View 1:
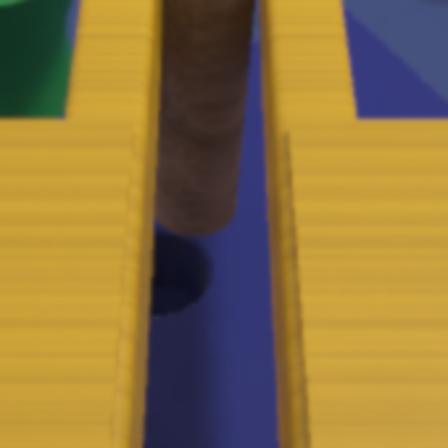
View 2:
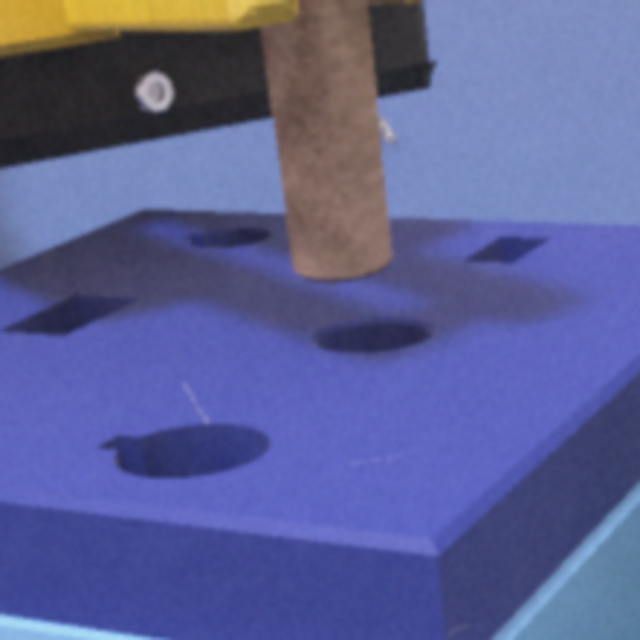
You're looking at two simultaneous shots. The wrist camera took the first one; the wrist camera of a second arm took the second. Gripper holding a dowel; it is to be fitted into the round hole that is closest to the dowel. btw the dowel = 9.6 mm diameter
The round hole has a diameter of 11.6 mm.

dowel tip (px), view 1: (193, 209)
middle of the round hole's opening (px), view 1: (159, 270)
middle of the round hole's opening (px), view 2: (373, 334)
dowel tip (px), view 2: (343, 268)
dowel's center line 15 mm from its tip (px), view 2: (324, 105)
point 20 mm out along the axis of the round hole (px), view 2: (355, 124)
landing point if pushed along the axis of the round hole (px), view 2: (350, 347)
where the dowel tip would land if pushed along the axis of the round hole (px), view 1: (193, 256)
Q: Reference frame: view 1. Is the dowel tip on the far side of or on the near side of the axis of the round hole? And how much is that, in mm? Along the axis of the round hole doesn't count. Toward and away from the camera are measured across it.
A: 1.8 mm to the far side
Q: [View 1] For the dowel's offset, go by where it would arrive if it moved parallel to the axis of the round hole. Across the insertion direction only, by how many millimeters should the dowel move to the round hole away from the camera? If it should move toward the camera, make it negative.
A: -1.8 mm
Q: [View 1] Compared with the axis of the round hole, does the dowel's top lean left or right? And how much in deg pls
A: 3.8° right
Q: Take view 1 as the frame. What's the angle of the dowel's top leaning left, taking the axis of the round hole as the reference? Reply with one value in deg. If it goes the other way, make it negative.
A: -3.8
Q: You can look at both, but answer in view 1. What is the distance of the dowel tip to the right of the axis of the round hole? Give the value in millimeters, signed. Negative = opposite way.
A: 4.0
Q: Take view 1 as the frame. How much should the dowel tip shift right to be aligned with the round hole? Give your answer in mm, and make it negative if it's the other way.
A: -4.0
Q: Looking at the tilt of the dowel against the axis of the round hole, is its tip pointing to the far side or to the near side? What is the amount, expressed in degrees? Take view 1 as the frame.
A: 3.4° to the near side
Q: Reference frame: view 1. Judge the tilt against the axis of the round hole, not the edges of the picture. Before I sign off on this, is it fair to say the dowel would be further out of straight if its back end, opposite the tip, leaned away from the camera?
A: Yes
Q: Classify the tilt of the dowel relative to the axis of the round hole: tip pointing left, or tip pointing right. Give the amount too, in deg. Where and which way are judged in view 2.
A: 1.3° right
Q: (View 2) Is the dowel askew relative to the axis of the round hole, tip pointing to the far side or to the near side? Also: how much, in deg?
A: 4.9° to the far side
